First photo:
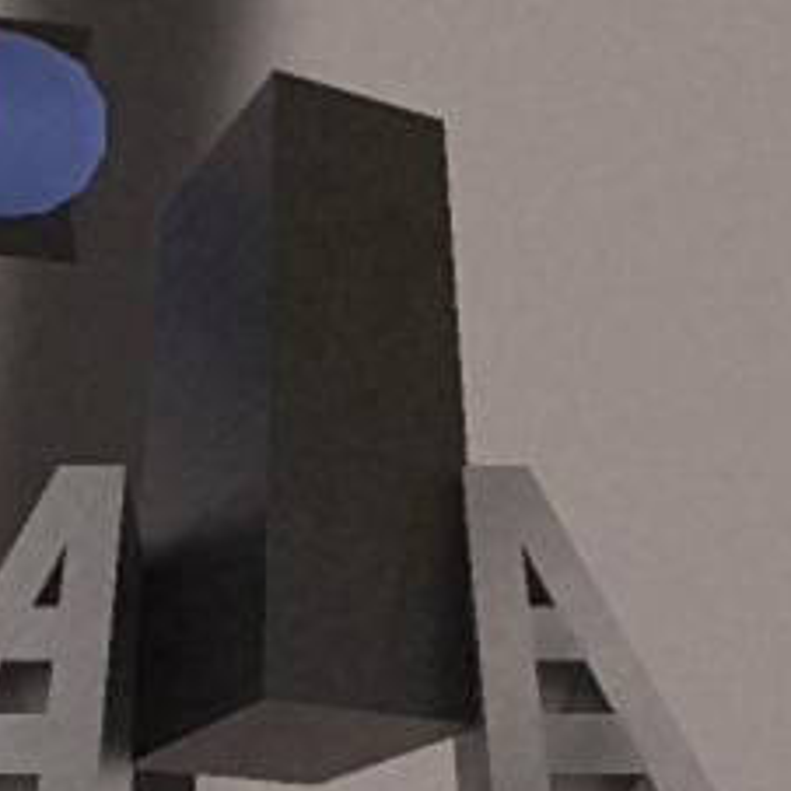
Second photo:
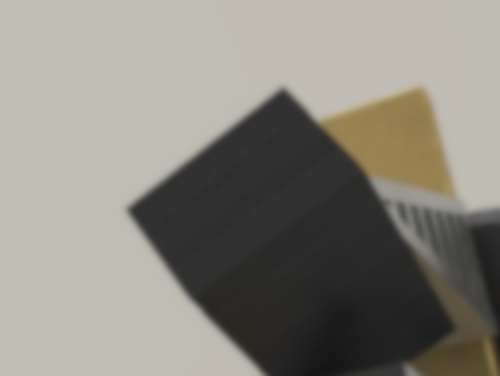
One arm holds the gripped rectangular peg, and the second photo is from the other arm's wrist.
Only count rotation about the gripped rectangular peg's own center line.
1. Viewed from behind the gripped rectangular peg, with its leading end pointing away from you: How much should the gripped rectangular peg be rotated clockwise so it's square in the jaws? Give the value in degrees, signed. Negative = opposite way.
-26.3
